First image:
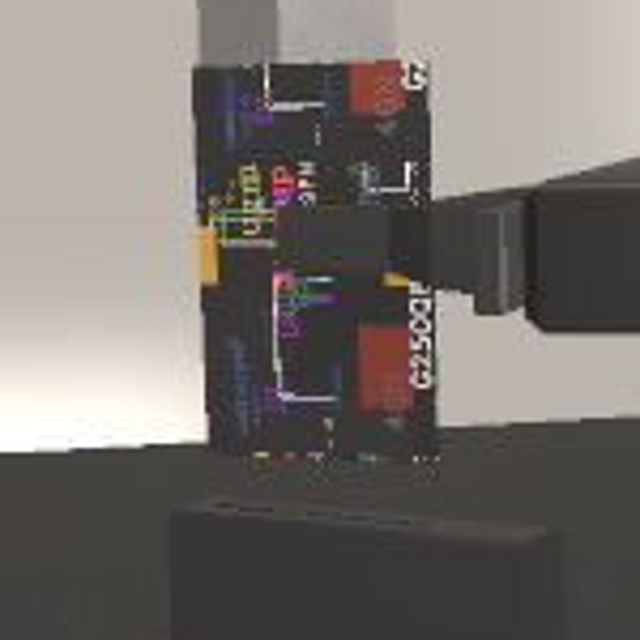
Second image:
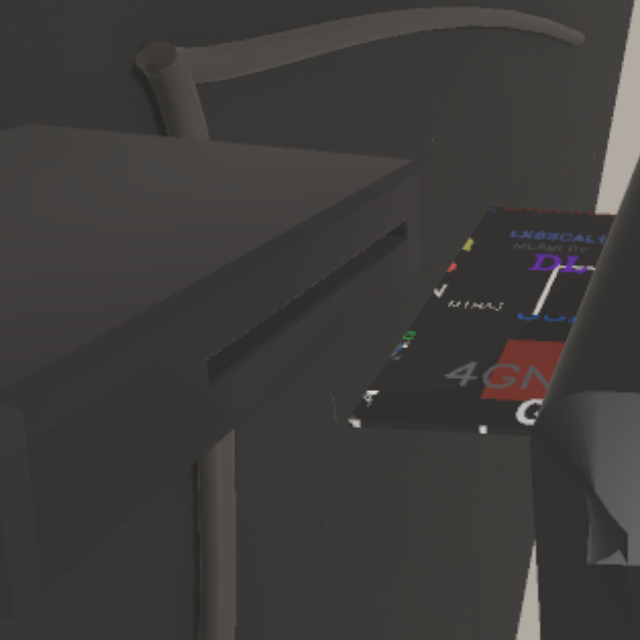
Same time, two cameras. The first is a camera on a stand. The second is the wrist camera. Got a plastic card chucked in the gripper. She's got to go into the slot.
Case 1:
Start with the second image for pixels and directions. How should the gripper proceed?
Twist the plastic card 10° clockwise, as seen from its back end. Then guide it straight in.
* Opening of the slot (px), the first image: (321, 514)
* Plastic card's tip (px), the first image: (321, 458)
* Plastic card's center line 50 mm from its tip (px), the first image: (313, 231)
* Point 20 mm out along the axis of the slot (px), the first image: (319, 425)
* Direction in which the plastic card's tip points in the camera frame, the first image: [0.03, 0.99, 0.15]
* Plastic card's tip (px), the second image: (431, 296)
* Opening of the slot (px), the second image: (328, 286)
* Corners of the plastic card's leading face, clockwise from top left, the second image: (487, 209), (487, 215), (352, 418), (351, 411)
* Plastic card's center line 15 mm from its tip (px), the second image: (552, 303)
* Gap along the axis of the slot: 13 mm
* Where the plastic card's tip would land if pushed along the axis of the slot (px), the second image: (328, 287)
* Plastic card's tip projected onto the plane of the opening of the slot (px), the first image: (322, 514)

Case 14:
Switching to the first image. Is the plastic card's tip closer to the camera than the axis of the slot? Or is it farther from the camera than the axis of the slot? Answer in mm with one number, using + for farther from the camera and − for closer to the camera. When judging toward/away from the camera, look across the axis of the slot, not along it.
0

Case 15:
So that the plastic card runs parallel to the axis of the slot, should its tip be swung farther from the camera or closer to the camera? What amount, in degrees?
Closer, 1°
